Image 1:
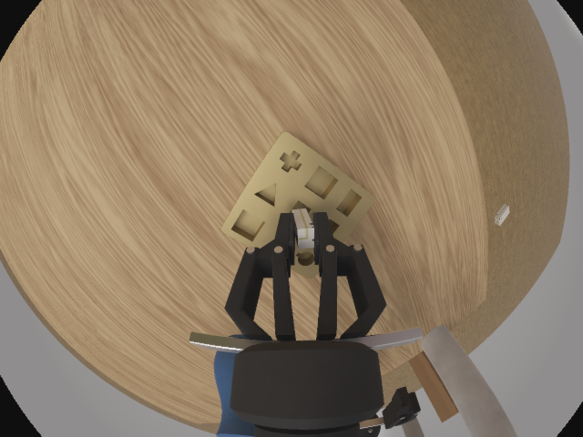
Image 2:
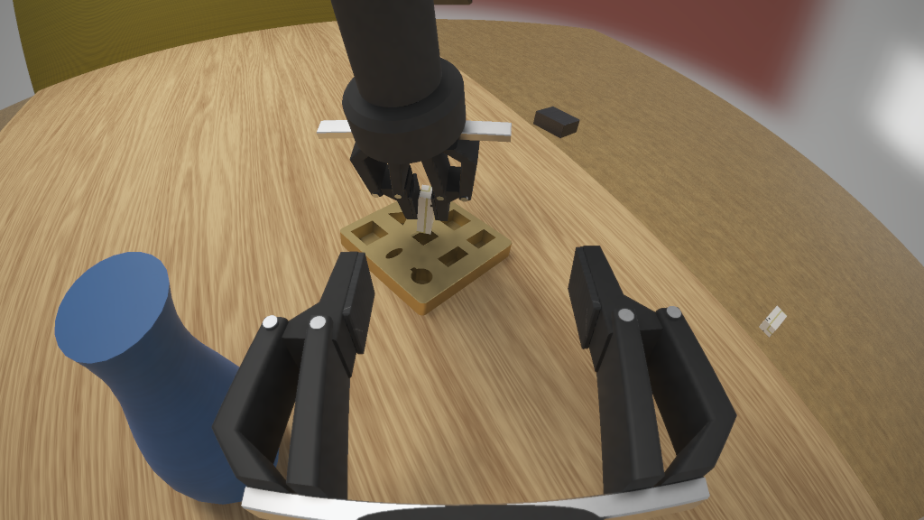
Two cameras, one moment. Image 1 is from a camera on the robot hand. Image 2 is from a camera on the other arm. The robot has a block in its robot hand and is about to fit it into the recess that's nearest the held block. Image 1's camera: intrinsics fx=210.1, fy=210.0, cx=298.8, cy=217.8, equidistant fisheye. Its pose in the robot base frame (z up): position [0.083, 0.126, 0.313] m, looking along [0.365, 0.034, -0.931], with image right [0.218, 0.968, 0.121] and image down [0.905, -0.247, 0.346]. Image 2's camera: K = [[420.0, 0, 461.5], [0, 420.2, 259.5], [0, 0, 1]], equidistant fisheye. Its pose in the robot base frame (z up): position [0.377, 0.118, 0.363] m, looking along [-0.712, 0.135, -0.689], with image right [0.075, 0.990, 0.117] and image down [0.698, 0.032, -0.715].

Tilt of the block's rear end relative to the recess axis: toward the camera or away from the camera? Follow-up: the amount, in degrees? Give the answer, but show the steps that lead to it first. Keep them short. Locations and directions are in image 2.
If it were straight, the block would be seen about 50° from end-on
It's seen about 47° from end-on
Its rear end leans 50 - 47 = 3° toward the camera, so its leading end points away from the camera
Answer: toward, 3°

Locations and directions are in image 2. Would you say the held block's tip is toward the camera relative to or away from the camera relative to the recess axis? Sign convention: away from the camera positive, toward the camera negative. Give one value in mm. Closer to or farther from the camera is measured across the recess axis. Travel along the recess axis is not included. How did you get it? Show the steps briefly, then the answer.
Image 2: leading end at (425, 226), recess at (425, 235)
Image 1: leading end at (299, 217), recess at (299, 214)
Let g be the gap along the axis, d the offset away from image 2's camera, and s the offset to the right in image 2
s ≈ -0.8 mm
In image 2 it looks 6.3 mm out along the axis: 0.76 g + 0.65 d = 6.3
In image 1 it looks 2.3 mm out along the axis: 0.35 g - 0.92 d + 0.16 s = 2.3
Solving: g = 8.0 mm, d = 0.4 mm
Answer: 0.4

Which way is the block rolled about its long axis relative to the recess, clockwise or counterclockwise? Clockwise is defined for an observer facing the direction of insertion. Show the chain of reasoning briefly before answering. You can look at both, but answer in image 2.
Across its leading end, its midline runs from (418, 225) to (432, 227)
Matched to the recess, that would run from (420, 223) to (430, 230)
So it's rolled about 38° counterclockwise
Answer: counterclockwise
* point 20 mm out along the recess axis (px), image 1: (302, 223)
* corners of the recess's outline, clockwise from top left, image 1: (298, 202), (311, 210), (299, 226), (286, 218)
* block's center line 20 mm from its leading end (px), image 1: (303, 229)
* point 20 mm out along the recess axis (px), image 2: (427, 214)
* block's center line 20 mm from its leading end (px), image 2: (426, 206)
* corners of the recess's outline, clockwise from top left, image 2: (412, 235), (427, 227), (439, 235), (423, 244)
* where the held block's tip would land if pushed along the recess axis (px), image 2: (424, 235)
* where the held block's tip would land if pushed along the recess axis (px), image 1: (298, 214)

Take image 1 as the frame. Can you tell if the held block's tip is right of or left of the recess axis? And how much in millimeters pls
left, 0.7 mm

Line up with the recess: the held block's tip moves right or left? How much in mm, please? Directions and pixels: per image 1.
right, 0.7 mm
